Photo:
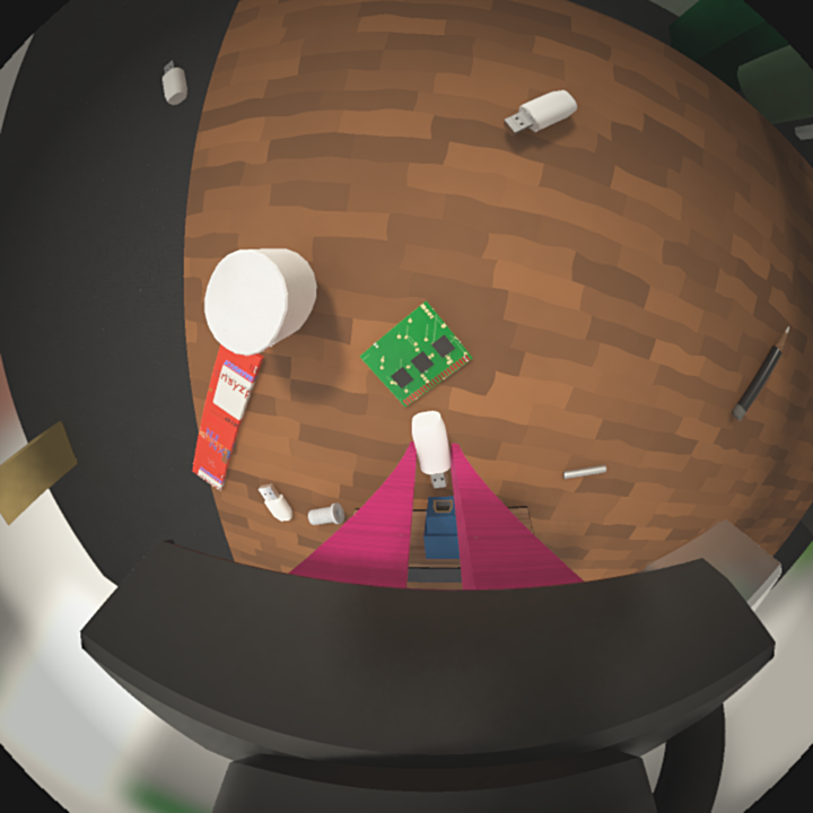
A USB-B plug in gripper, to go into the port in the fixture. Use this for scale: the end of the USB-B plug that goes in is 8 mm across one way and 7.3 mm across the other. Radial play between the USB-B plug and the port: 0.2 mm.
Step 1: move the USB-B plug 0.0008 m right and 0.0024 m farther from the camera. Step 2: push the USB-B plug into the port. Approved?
Not yet. Swing the USB-B plug's rear end 6 degrees right and 5 degrees farther from the camera, pivoting on its leading end. Turn it 4 degrees clockwise, as seen from its rear end. Then make that move, and slide it straight in.
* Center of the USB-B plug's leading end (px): (440, 482)
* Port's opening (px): (443, 506)
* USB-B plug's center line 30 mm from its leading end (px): (429, 434)
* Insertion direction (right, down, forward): [0.10, 0.90, 0.43]
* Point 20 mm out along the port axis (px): (441, 477)
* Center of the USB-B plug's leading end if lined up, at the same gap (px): (441, 479)
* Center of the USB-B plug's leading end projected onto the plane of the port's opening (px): (441, 509)
